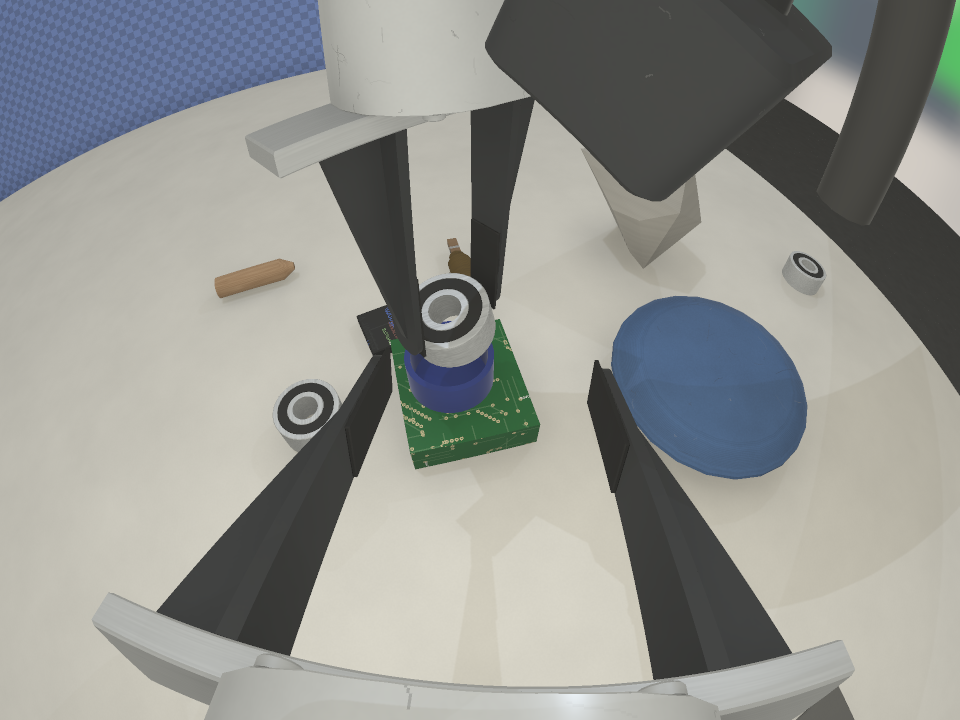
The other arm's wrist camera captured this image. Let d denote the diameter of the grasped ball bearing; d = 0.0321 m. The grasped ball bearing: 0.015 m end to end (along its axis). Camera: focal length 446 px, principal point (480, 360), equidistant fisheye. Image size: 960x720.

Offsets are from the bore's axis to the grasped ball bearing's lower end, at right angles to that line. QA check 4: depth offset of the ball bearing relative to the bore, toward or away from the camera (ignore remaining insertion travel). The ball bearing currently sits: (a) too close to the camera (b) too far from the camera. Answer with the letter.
a
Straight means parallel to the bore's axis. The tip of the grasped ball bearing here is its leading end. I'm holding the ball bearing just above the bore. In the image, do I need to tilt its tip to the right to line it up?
No
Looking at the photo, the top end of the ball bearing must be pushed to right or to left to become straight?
right
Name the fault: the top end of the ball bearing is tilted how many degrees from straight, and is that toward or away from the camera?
11 degrees toward the camera
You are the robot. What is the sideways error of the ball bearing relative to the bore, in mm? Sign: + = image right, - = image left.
+2.9 mm
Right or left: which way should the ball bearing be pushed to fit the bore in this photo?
It should be pushed to the left.
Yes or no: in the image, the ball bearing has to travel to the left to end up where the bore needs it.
Yes
